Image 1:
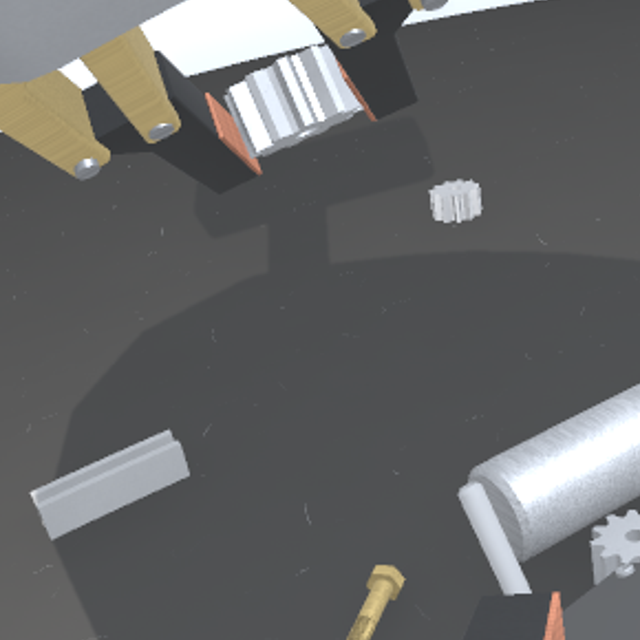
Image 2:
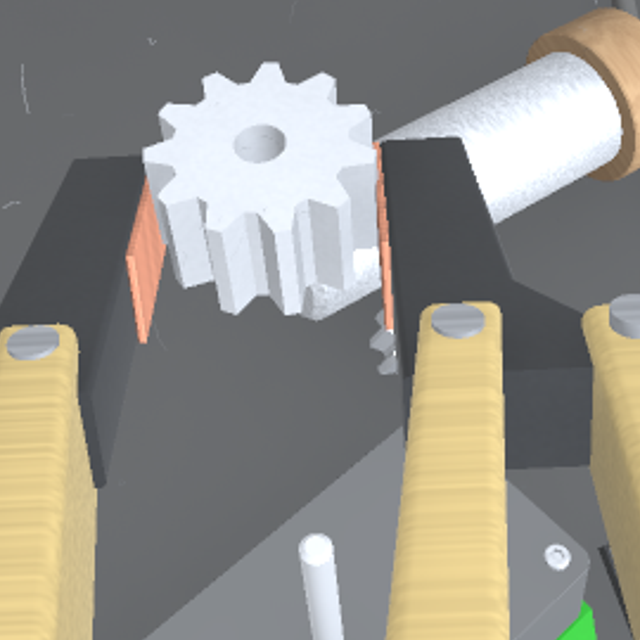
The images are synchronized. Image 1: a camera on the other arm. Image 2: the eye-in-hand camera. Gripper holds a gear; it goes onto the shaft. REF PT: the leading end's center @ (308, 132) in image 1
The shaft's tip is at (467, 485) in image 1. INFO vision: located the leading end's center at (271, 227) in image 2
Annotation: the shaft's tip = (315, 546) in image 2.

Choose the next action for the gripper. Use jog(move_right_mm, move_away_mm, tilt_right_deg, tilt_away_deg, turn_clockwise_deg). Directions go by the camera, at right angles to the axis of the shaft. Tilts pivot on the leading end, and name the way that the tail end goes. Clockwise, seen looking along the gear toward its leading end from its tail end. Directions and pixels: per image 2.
jog(0.0, -0.1, 0, 0, 0)
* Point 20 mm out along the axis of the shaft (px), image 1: (428, 399)
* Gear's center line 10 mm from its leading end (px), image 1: (289, 87)
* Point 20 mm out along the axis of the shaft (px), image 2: (306, 484)
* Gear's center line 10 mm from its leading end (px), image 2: (263, 169)
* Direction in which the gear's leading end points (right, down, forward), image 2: [0.08, 0.69, 0.72]
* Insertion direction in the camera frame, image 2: [0.08, 0.69, 0.72]
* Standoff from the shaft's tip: 80.3 mm
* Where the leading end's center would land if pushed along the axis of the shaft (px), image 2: (315, 545)
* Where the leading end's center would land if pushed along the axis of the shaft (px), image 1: (467, 485)

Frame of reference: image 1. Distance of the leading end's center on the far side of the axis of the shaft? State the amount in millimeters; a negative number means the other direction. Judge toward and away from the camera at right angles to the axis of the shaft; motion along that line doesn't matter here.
0.1
